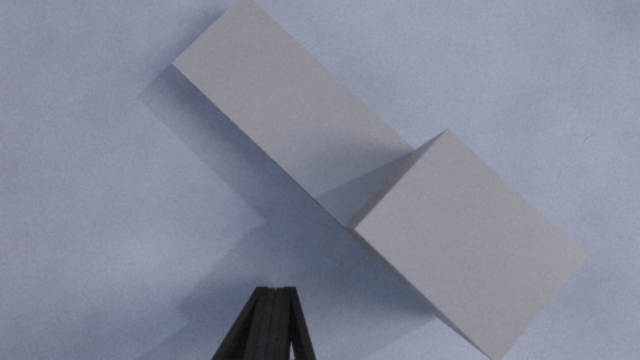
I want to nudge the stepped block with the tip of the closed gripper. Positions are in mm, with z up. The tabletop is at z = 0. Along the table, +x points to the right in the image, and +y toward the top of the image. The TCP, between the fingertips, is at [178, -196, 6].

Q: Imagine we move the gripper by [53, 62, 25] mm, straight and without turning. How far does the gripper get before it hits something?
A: About 24 mm

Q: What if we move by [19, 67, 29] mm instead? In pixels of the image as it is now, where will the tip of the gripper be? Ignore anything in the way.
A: [347, 54]

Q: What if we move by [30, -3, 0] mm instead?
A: [376, 320]
